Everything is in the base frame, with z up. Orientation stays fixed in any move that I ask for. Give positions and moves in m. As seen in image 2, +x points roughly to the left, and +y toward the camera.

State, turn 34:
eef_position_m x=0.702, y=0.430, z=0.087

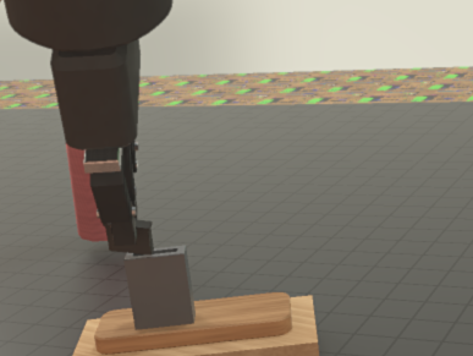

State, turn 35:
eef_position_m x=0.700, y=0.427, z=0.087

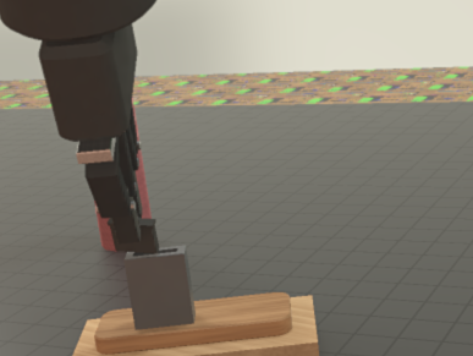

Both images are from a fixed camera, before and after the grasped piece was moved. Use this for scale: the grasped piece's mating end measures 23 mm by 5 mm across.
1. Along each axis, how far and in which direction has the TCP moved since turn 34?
x=-0.002, y=-0.003, z=0.000
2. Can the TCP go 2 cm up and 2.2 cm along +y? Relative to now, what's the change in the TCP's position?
x=0.000, y=0.022, z=0.020
